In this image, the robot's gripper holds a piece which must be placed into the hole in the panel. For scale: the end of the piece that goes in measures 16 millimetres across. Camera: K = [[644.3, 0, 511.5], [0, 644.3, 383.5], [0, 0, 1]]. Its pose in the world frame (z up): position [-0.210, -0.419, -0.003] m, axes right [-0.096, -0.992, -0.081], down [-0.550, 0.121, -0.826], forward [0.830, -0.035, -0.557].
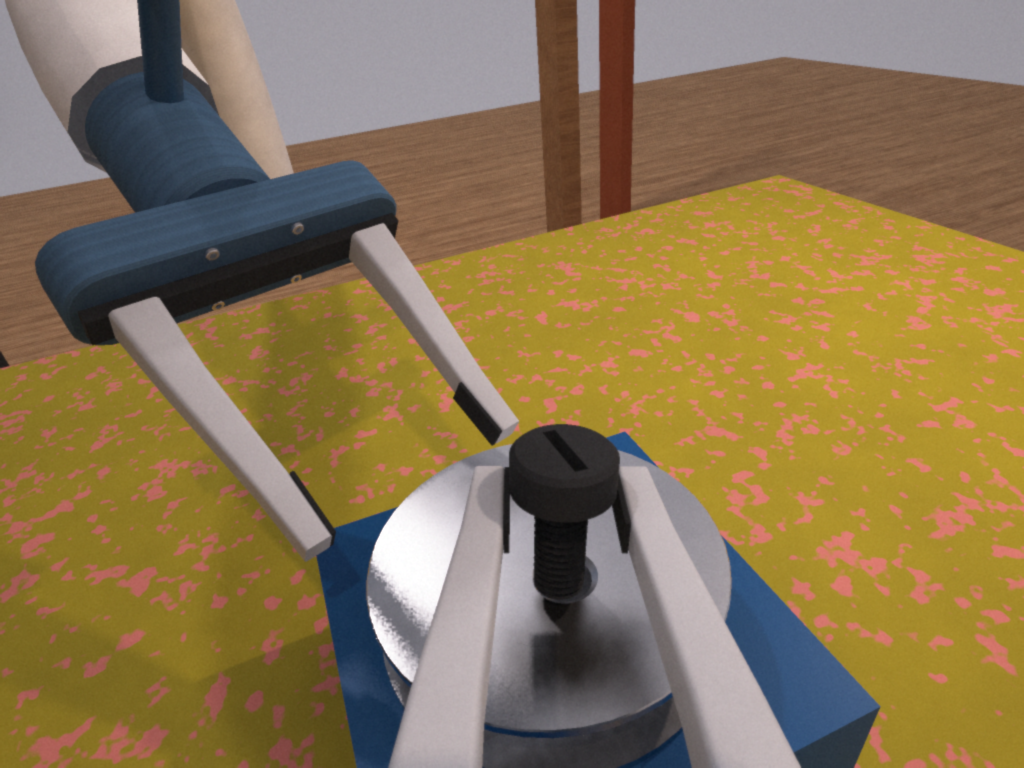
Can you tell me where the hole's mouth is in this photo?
(564, 575)

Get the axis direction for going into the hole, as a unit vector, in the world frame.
[0.00, 0.00, -1.00]

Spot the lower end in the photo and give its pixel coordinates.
(558, 582)

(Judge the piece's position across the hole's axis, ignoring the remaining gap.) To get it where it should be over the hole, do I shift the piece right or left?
right

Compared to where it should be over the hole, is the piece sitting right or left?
left

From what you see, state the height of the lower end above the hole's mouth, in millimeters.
4.6 mm

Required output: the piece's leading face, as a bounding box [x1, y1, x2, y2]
[534, 565, 581, 599]

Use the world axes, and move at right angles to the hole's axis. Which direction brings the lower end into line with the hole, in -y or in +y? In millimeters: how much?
-y, 2.8 mm

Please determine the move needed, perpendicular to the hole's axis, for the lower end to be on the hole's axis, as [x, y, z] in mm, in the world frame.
[5.9, -2.8, 0.0]

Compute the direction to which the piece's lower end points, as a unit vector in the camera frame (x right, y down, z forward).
[0.00, 0.89, 0.46]

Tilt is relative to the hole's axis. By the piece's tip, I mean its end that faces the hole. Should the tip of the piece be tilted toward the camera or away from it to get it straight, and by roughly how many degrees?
Away from the camera, 6°

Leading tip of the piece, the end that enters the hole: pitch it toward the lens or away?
Away

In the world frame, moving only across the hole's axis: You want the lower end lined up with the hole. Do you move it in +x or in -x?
+x

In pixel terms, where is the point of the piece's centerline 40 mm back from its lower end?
(563, 475)

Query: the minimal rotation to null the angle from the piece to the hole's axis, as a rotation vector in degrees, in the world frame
[-5, -6, 0]

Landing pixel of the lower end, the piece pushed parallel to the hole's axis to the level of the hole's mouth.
(559, 591)

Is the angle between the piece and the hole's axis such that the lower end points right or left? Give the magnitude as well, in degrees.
left, 5°

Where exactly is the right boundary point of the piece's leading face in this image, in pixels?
(581, 582)

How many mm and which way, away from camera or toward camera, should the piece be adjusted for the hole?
6.2 mm away from the camera.

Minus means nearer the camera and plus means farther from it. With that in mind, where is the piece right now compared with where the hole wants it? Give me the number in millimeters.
-6.2 mm
